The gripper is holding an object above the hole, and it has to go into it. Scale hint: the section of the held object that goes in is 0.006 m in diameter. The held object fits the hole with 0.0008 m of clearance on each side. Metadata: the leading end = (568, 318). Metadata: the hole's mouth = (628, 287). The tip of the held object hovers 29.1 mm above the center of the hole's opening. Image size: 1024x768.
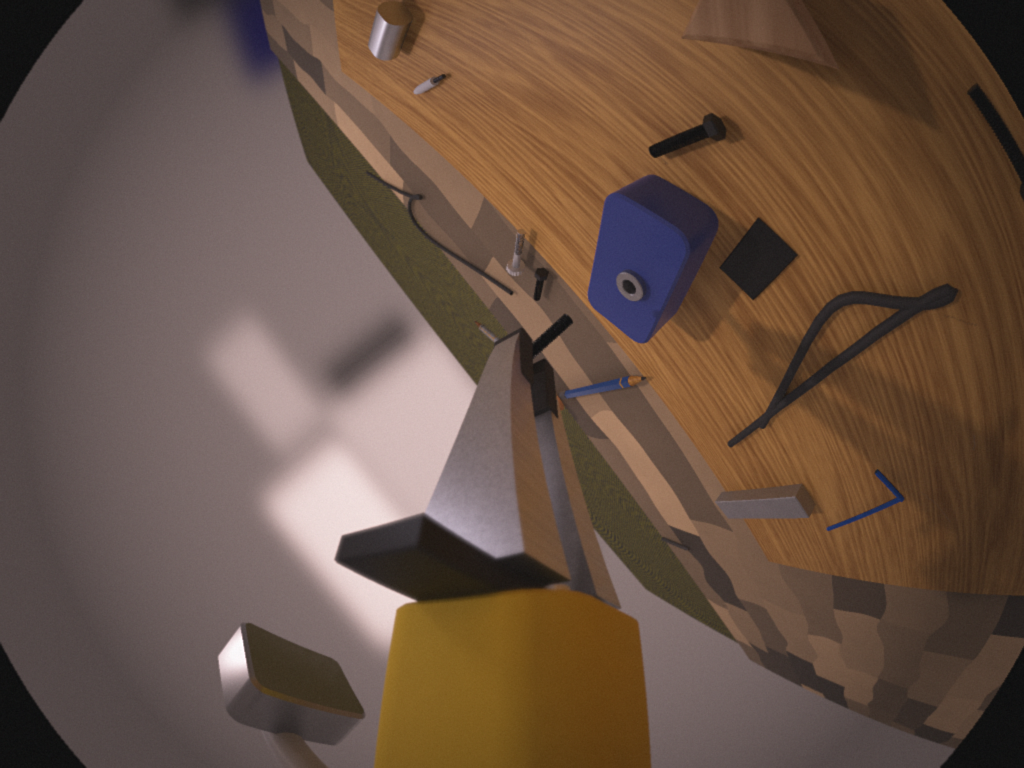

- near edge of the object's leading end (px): (570, 317)
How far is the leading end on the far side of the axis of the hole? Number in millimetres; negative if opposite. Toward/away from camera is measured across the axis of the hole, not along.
10.3
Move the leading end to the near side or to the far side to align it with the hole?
near side
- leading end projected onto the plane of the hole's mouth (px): (609, 285)
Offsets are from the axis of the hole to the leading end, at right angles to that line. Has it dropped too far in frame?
No
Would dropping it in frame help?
Yes
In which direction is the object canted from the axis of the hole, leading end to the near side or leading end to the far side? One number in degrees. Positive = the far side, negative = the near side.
-11
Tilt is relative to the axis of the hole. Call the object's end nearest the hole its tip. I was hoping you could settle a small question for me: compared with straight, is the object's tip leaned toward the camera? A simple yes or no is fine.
Yes
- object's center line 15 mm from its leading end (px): (544, 340)
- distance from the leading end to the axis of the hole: 11.9 mm
